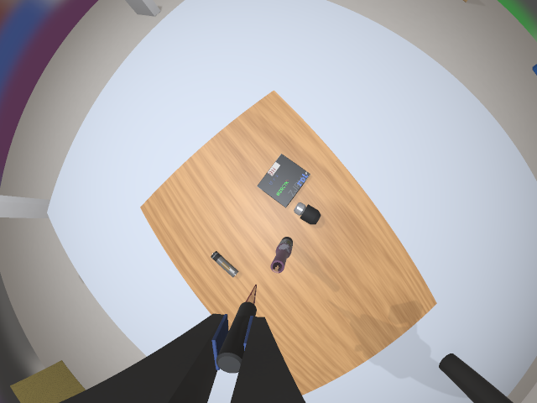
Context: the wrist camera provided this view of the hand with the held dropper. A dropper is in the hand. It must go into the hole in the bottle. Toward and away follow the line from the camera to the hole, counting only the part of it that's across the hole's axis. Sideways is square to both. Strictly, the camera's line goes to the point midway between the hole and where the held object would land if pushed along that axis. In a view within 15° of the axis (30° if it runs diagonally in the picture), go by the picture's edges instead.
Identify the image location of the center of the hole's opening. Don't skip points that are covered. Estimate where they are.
(277, 266)
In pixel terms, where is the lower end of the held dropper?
(256, 285)
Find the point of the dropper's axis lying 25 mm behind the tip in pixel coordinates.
(252, 295)
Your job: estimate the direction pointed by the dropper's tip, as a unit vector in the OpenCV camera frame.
[0.03, 0.09, 1.00]
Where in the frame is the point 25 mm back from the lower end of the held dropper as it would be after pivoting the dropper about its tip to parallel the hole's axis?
(249, 296)
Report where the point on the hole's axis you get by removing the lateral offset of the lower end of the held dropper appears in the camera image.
(276, 269)
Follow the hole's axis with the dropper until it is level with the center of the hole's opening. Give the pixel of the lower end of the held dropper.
(257, 282)
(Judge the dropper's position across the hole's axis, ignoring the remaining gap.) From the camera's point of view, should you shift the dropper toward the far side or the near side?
The near side
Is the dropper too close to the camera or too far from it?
Too far
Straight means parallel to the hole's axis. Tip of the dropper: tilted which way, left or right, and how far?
4.3° to the left
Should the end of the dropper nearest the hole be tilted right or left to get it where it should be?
right
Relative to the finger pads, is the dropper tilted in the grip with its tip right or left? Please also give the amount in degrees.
0.1° right
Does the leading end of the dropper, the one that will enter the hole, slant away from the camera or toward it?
away
